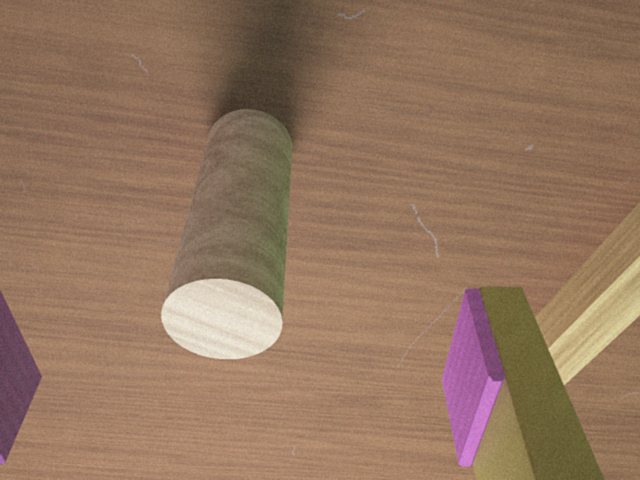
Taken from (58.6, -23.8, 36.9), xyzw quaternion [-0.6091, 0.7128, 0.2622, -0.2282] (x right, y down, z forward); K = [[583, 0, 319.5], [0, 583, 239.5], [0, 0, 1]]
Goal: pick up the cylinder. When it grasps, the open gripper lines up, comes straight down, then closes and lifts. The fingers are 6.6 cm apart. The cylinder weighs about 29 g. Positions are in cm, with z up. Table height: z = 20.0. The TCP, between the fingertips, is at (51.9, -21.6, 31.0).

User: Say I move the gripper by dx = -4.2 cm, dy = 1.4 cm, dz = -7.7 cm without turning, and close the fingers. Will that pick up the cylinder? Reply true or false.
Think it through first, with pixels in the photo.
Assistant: Open fingertips: (143, 229) and (361, 232)
Their height above the table: 3.3 cm
Way in: clear.
The fingers overlap it by 4.5 cm from their tips.
Width at the pads: 2.7 cm
Once gripped, the pads press on it head-on.
Weight: about 29 g
Center of mass: (238, 219), 0.8 cm horizontally from the middle of where it's gripped
The pads can hold that.
Answer: true
